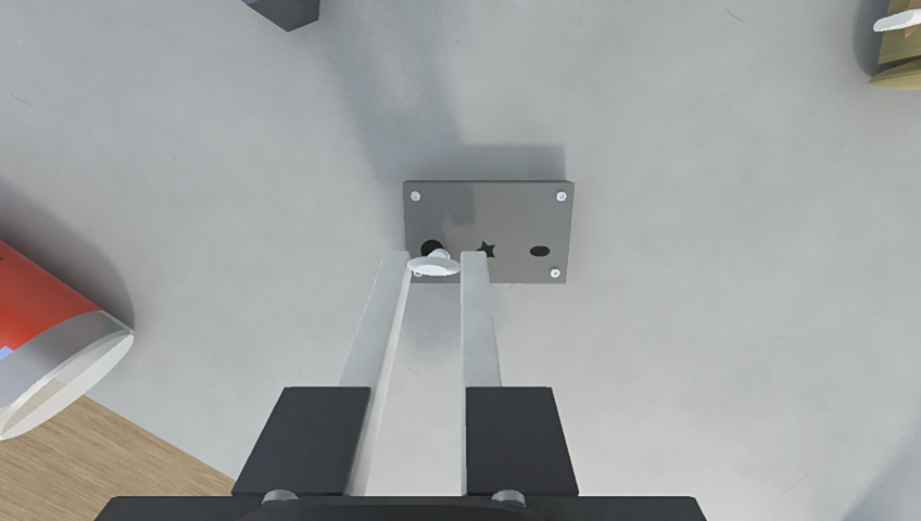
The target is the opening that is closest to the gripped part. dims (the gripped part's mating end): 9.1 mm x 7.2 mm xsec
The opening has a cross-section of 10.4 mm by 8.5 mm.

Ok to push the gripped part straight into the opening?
Not yet. Swing the gripped part's tail end 4° right and 10° away from the camera, pivoting on its tip. Turn it 4° counterclockwise, as seen from its tail end. Shift the gripped part 4.1 mm left and 1.9 mm toward the camera. Then guide it straight in.
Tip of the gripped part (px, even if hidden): (439, 259)
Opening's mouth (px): (432, 251)
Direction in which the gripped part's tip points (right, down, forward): [0.03, -0.11, 0.99]
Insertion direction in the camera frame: [0.01, -0.29, 0.96]
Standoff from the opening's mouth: 3.0 mm
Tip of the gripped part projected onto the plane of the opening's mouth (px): (440, 257)
